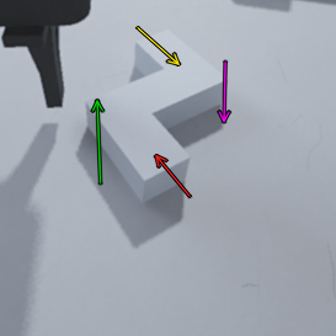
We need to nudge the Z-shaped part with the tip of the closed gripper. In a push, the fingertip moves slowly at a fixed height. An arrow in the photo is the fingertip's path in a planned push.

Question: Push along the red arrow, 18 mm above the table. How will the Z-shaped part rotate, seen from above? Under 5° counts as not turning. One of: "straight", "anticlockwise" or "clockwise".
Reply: clockwise
